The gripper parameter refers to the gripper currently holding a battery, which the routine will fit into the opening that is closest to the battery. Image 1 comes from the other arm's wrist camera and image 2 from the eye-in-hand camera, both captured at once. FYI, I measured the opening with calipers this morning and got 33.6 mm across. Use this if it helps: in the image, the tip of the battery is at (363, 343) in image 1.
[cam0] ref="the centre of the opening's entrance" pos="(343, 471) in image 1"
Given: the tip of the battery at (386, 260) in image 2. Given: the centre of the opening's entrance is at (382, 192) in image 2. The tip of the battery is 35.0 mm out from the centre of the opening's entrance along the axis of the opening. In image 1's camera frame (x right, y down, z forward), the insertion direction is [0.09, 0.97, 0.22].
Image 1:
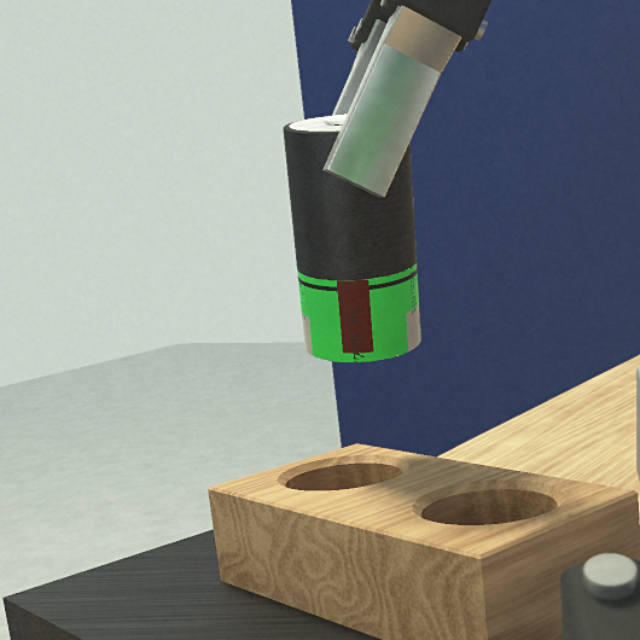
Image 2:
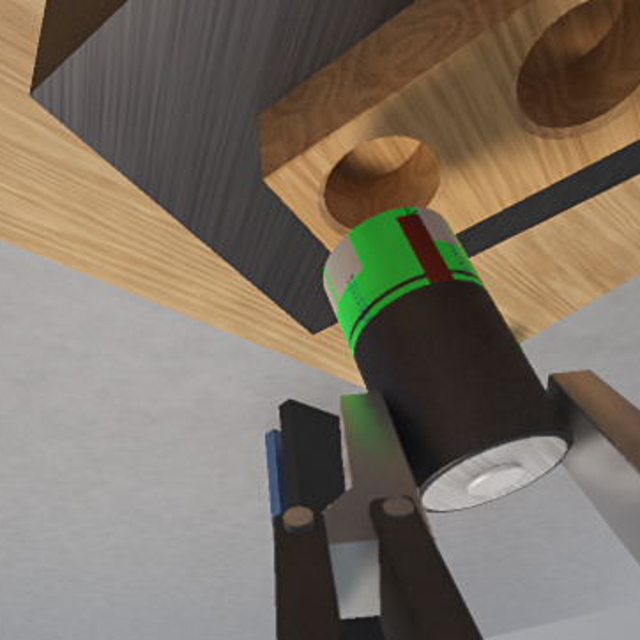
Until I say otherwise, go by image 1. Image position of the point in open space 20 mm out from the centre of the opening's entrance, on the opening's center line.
(335, 403)

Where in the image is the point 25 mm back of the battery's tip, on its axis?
(356, 257)

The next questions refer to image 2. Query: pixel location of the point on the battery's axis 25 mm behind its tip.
(425, 338)

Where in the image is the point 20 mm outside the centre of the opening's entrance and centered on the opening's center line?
(394, 243)

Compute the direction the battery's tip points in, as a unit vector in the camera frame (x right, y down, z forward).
[-0.26, -0.83, 0.49]

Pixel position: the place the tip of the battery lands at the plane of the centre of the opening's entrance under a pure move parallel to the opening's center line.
(365, 165)

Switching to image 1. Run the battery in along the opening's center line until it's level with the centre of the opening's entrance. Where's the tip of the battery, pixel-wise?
(375, 462)

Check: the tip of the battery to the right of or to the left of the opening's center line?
right

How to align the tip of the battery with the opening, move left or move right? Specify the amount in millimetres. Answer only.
9.5 mm left

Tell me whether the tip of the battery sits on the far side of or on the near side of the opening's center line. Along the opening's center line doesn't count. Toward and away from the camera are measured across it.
far side

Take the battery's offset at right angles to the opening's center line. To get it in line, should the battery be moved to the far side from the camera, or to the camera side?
To the camera side, 6.6 mm.

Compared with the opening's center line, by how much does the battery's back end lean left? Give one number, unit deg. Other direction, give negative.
-1

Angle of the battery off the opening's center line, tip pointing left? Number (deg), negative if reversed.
1

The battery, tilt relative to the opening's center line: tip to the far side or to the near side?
far side

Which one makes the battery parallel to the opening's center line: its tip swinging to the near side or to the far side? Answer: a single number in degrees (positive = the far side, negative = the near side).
-11

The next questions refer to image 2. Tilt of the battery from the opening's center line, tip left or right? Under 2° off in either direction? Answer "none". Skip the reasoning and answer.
left
